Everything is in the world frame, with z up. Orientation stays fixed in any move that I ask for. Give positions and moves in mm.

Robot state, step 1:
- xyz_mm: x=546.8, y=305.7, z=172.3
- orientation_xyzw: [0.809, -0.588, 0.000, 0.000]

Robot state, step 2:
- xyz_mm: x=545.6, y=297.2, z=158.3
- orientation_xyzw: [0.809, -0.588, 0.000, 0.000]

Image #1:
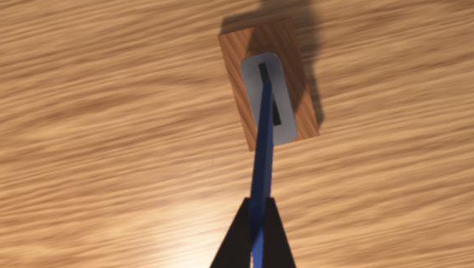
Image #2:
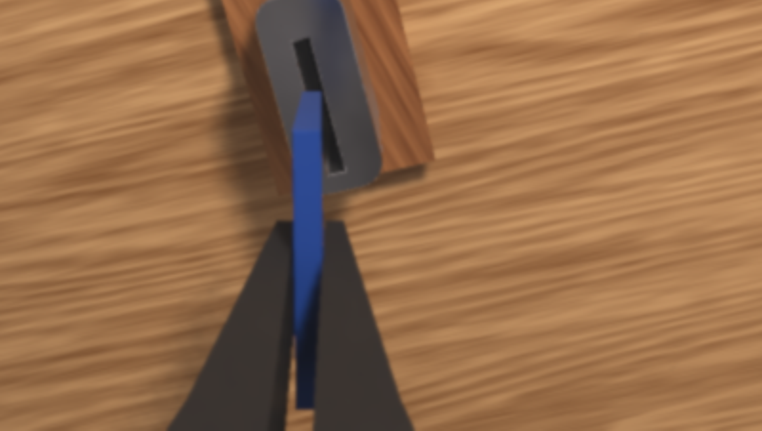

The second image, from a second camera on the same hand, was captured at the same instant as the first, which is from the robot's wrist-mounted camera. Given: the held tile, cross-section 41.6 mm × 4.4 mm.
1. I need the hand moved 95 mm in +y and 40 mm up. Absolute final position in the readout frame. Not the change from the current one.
x=545.6, y=392.2, z=198.3

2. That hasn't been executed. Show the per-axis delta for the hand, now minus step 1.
x=-1.2, y=-8.5, z=-14.0
